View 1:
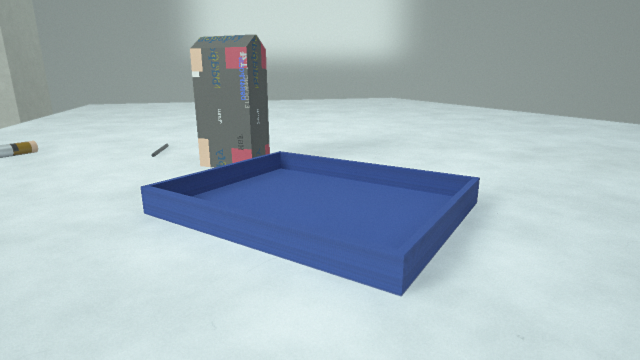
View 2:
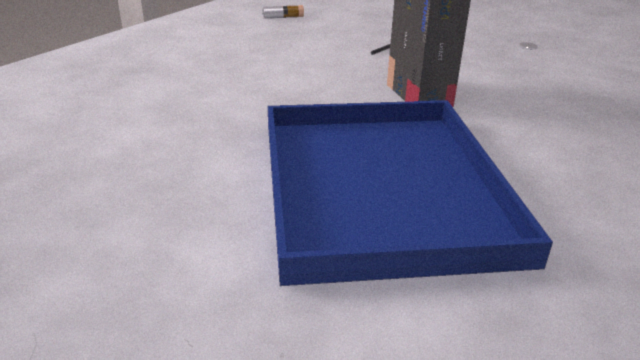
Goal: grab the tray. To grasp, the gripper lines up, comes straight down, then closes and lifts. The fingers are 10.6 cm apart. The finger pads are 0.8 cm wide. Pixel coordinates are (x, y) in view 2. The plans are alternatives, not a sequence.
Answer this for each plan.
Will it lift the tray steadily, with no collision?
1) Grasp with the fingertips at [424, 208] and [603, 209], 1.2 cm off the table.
Yes.
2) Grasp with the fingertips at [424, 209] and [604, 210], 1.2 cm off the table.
Yes.
